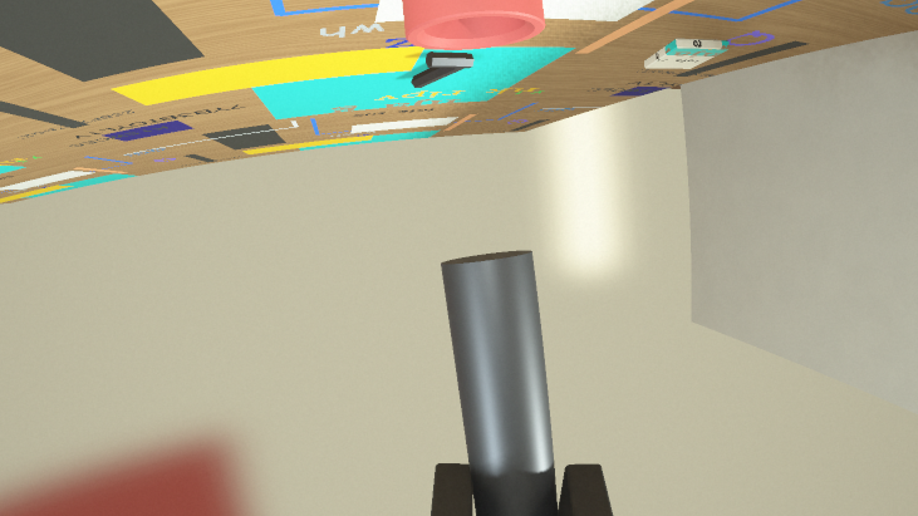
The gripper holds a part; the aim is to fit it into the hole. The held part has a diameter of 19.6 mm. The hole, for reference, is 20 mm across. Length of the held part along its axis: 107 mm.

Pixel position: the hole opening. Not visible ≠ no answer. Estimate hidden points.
[475, 33]
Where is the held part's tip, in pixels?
[486, 257]
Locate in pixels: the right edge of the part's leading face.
[532, 251]
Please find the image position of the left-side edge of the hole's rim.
[425, 38]
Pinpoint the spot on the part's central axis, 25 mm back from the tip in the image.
[501, 370]
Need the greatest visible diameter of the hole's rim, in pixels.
102
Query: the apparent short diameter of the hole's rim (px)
26
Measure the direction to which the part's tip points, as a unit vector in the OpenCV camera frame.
[-0.14, -0.98, -0.16]
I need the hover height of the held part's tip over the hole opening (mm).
45.6
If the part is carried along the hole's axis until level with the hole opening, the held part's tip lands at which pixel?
[466, 44]
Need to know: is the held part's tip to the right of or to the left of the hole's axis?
left
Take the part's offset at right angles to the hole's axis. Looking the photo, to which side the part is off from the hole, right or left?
Left
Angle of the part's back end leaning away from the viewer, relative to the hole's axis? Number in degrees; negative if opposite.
-3
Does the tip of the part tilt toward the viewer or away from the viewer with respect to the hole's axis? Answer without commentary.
away
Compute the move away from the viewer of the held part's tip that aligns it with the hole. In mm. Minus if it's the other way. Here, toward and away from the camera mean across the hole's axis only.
-8.0
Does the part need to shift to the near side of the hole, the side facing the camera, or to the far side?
near
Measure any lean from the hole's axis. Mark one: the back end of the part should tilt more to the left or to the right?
left
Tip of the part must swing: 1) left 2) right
2
